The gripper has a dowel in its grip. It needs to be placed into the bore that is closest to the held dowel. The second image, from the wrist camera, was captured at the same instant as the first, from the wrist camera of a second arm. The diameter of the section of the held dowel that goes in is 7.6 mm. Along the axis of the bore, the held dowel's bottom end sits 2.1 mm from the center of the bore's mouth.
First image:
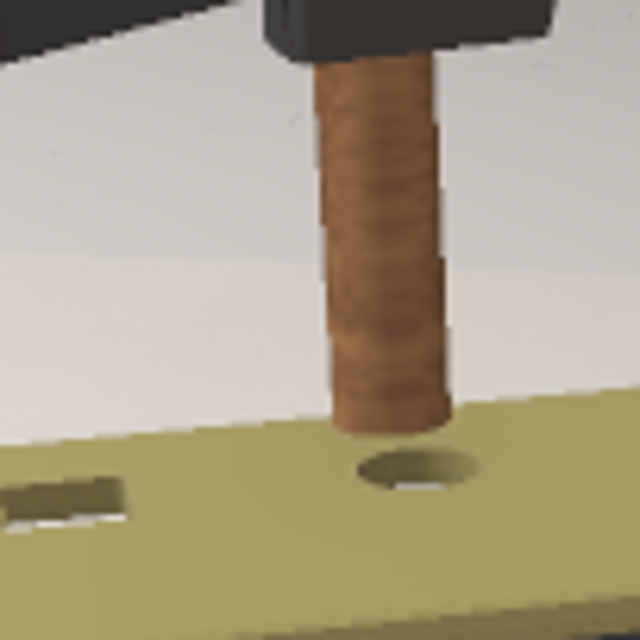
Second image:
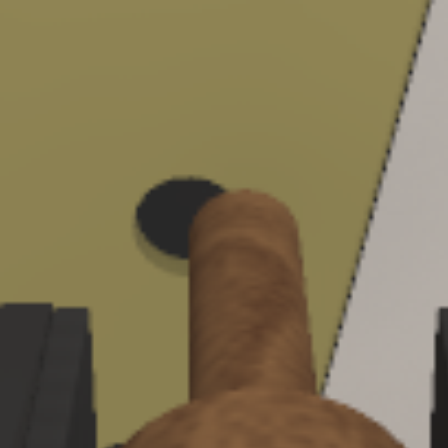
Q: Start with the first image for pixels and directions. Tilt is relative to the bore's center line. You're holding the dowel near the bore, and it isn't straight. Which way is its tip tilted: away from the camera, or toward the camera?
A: toward

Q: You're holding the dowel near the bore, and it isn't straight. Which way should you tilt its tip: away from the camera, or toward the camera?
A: away

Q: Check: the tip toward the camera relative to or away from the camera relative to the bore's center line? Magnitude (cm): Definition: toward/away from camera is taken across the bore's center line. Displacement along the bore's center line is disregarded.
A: 0.35 cm away
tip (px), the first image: [392, 419]
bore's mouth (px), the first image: [419, 468]
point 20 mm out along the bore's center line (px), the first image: [408, 160]
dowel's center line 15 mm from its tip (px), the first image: [380, 190]
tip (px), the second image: [244, 239]
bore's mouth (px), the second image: [189, 227]
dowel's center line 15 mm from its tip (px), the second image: [250, 352]
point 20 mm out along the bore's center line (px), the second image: [176, 380]
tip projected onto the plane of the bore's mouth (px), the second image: [244, 225]
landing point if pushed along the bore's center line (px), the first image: [393, 450]
